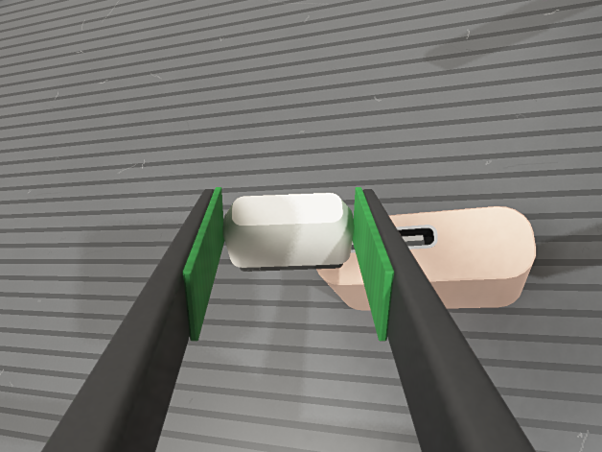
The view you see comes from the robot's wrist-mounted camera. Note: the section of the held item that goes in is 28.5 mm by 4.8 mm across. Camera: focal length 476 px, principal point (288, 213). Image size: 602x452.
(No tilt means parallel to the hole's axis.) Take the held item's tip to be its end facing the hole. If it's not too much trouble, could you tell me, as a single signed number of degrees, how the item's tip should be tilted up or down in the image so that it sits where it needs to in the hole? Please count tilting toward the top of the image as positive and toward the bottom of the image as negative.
+9°

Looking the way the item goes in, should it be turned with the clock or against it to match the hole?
With it

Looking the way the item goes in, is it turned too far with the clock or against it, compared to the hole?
Against it

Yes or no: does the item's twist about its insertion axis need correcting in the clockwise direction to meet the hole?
Yes

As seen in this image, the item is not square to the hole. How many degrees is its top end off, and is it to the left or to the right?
16 degrees, to the right

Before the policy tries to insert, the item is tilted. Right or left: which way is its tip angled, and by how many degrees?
Left, 16 degrees

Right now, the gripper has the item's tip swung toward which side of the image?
Left

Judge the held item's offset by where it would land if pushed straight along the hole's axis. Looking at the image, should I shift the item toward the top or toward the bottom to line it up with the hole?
Shift it toward the top of the image.

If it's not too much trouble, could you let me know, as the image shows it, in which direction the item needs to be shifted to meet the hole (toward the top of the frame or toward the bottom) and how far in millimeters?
Toward the top of the frame, 9 mm

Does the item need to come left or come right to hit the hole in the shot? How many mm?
Right, 24 mm

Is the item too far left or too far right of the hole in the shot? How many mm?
Left, 24 mm
